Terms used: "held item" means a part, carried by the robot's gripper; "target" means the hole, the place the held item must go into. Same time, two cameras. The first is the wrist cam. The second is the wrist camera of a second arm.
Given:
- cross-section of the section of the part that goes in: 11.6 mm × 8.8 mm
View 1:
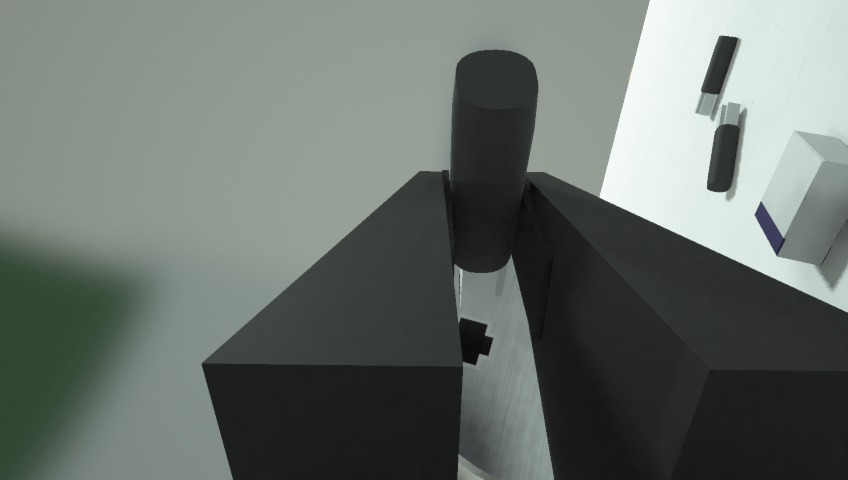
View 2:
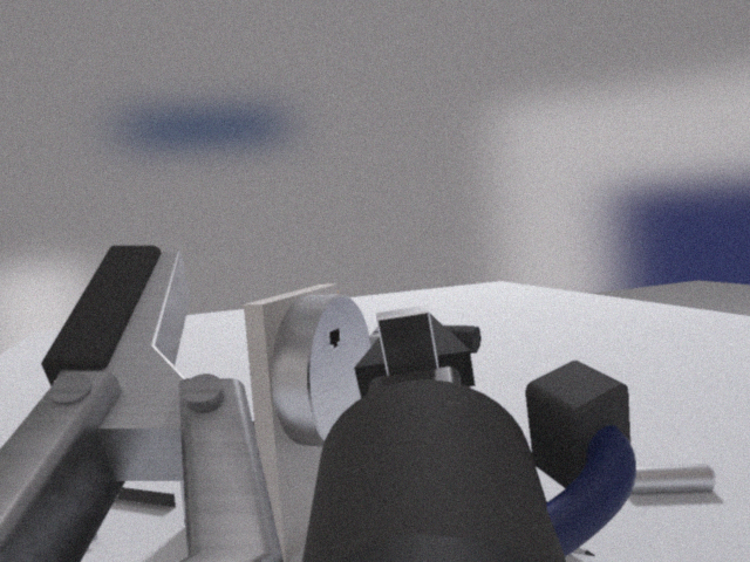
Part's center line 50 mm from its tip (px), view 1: [495, 91]
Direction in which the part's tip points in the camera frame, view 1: [0.02, 0.61, 0.79]

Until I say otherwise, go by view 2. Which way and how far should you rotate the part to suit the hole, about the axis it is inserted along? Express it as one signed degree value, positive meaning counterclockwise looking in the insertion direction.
-17°

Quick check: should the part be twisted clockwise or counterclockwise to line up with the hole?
clockwise
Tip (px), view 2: [374, 336]
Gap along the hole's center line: 21.6 mm
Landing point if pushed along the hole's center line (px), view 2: [334, 336]

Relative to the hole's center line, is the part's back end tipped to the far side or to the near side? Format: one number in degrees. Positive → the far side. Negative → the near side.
-5

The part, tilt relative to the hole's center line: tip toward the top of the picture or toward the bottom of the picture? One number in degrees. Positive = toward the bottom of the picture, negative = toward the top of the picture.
-1
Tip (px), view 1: [474, 286]
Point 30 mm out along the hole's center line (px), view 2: [390, 336]
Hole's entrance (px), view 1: [468, 340]

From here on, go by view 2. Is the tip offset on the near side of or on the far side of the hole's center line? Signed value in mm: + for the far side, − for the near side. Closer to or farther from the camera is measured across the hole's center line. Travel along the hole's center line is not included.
0.0
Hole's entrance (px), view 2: [334, 336]
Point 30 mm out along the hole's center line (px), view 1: [476, 261]
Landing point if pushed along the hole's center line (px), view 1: [468, 340]
